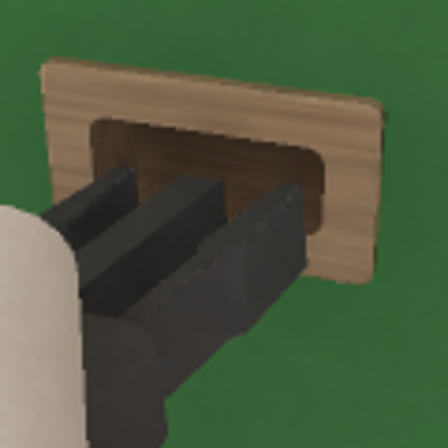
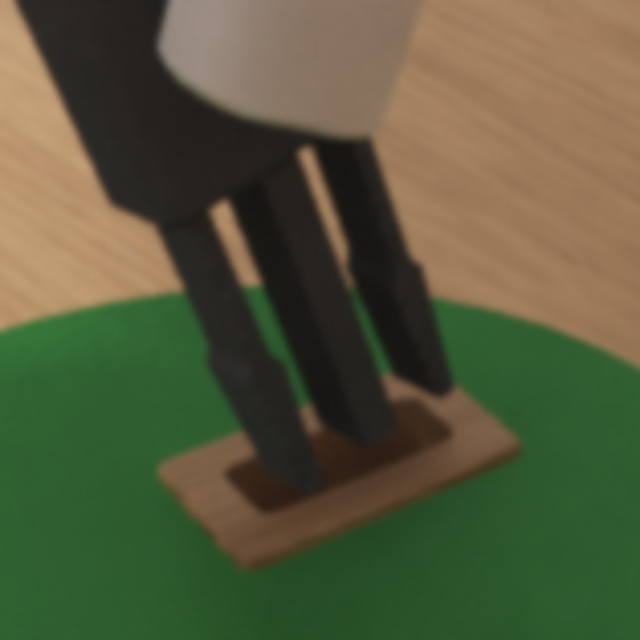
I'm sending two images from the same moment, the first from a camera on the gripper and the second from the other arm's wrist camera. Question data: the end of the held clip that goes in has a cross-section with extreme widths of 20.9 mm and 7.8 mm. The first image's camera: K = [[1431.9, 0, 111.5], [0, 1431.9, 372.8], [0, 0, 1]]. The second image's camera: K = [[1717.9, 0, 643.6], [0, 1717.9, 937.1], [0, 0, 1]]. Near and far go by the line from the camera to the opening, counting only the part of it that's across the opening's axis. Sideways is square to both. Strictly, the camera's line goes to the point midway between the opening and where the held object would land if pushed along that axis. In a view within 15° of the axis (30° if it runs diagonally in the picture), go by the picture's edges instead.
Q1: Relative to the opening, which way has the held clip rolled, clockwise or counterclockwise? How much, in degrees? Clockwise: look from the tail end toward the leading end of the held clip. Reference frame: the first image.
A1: counterclockwise, 8°
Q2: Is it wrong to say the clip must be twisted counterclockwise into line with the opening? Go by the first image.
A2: Yes
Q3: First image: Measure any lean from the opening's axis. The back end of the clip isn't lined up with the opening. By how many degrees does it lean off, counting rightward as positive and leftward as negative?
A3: -12°
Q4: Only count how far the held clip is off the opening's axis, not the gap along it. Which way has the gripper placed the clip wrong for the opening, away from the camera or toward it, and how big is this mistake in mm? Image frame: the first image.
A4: Away from the camera, 1 mm.
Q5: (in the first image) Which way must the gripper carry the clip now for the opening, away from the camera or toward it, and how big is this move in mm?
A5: Toward the camera, 1 mm.
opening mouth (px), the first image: (204, 176)
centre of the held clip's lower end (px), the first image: (209, 216)
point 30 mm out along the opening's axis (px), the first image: (72, 378)
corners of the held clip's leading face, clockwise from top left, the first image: (115, 165), (301, 184), (307, 269), (126, 244)
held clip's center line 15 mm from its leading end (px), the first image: (120, 287)
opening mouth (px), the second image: (340, 453)
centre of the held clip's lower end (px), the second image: (360, 429)
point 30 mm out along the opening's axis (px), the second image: (295, 154)
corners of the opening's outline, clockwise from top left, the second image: (217, 470), (412, 392), (460, 436), (263, 518)
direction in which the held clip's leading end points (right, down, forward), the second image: [0.20, 0.61, 0.77]
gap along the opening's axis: 3 mm
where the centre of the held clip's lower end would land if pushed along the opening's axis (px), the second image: (364, 457)
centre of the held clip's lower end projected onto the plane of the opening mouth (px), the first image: (220, 197)
